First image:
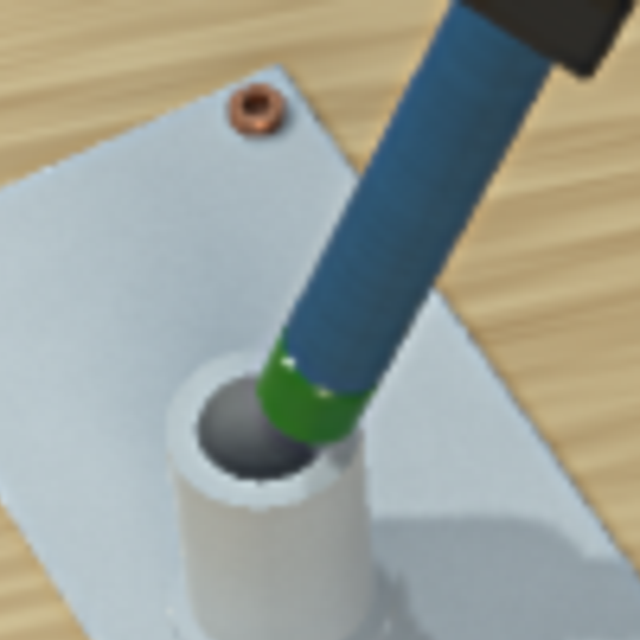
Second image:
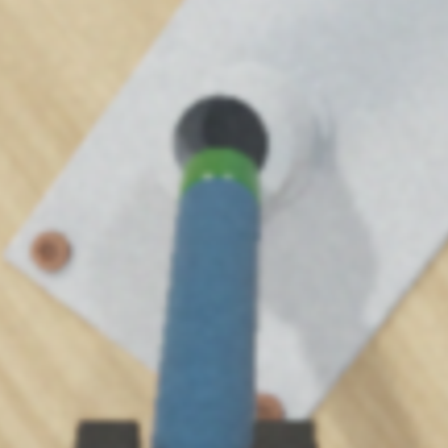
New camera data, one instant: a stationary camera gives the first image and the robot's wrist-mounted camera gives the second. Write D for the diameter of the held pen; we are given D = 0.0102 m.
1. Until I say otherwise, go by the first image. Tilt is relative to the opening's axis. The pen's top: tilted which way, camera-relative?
Toward the camera.
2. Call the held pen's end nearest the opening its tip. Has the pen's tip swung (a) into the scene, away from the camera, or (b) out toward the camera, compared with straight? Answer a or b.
a
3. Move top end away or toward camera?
away
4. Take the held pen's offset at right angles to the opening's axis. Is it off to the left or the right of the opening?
right
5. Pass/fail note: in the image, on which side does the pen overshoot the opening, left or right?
Right
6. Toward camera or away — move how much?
1.5 mm away from the camera.
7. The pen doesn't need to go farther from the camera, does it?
Yes, it does.
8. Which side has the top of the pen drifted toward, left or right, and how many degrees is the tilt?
Right, 21°
